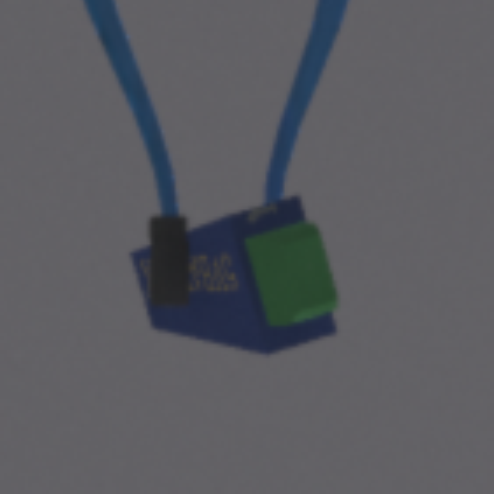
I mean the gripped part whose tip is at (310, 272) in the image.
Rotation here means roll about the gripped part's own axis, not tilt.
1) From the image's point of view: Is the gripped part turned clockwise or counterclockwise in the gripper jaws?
Counterclockwise
